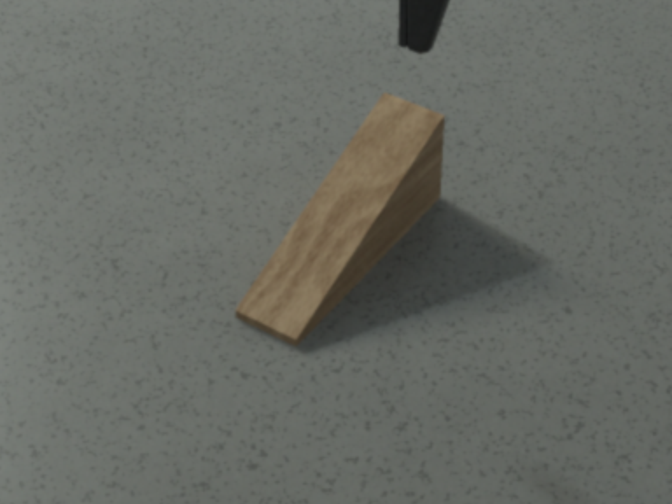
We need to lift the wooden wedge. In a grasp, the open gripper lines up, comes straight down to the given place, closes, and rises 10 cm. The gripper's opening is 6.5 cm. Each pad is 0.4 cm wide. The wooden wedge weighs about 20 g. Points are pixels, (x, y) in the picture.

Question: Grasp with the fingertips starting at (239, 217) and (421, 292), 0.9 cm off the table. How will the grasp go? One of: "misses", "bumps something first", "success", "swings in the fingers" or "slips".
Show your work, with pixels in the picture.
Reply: Way in: clear.
The fingers overlap it by 0.7 cm from their tips.
Width at the pads: 2.1 cm
Once gripped, the pads press on it head-on.
Weight: about 20 g
Center of mass: (362, 206), 2.2 cm horizontally from the middle of where it's gripped
The pads can hold that.
Answer: success
